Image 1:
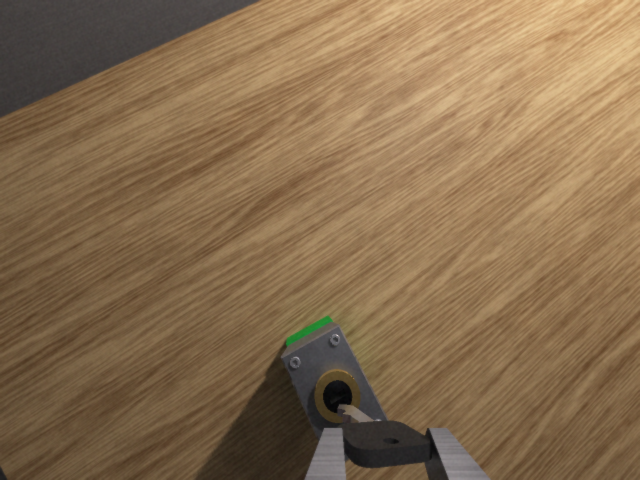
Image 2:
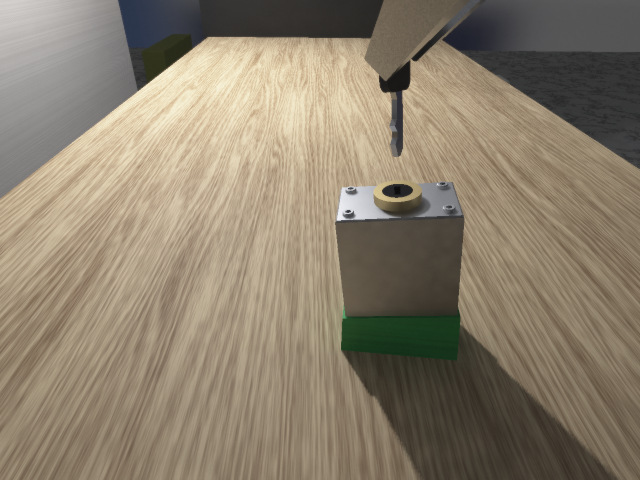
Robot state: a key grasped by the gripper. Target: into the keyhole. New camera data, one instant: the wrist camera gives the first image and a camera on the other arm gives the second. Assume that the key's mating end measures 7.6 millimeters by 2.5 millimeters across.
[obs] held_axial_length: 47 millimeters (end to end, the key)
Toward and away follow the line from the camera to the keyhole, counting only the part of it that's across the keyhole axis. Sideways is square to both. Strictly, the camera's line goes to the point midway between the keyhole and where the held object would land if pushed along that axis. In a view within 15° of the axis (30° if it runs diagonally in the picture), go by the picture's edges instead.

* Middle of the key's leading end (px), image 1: (341, 408)
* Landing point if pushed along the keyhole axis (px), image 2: (397, 190)
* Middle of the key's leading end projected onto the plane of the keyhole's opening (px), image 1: (337, 396)
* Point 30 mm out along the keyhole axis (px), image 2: (396, 124)
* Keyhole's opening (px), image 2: (397, 190)

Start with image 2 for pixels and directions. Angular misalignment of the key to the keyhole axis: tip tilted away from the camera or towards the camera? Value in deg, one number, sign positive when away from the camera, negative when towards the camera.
-11
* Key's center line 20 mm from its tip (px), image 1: (359, 422)
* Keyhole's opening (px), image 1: (337, 396)

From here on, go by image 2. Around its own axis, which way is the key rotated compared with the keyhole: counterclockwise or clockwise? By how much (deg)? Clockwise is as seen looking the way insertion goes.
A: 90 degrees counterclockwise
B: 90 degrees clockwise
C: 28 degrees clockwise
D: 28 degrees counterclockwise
C
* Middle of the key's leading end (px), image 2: (396, 156)
